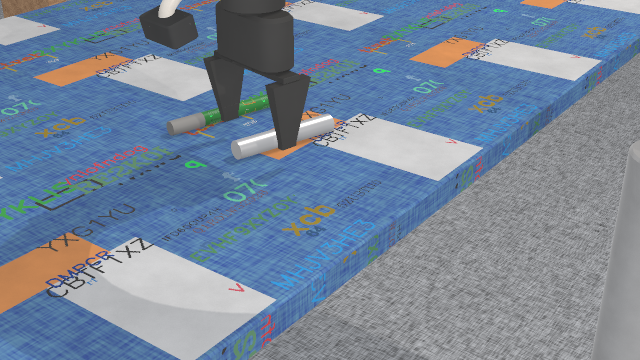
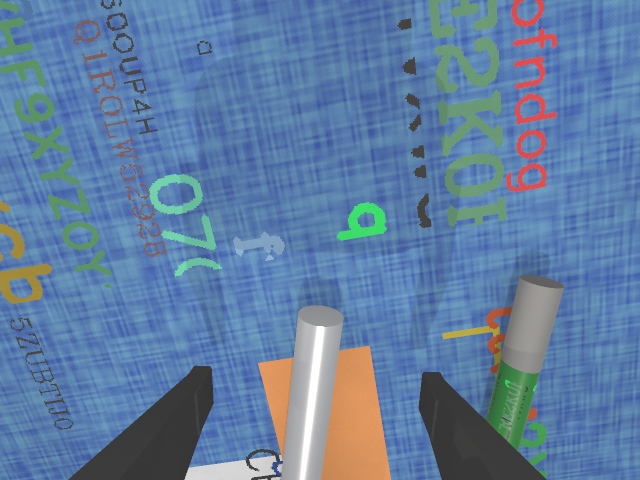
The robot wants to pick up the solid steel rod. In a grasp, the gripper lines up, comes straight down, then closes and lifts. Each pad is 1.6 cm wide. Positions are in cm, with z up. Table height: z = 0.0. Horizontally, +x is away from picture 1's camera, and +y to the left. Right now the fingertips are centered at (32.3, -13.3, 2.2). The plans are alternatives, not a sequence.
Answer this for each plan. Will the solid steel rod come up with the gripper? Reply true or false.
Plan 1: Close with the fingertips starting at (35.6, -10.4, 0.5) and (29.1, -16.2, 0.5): true
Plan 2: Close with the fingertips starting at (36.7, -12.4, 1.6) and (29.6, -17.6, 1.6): false
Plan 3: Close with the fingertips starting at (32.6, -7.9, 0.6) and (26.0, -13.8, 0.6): false
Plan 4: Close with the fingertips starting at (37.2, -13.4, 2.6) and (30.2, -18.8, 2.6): false
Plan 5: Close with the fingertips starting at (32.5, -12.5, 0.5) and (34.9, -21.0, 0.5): false
